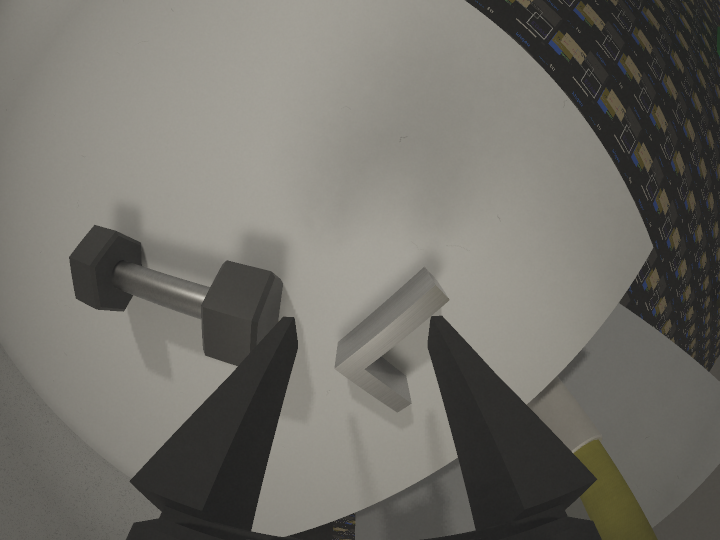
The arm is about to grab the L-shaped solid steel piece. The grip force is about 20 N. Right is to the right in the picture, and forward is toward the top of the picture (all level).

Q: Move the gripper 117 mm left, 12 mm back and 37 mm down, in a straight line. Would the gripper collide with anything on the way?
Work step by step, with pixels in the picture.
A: Path of the gripper's tip: [362, 332] to [191, 310]
Height above the table: 79 mm to 41 mm
After 52 mm, a finger hits the dumbbell at [223, 330].
Answer: Yes
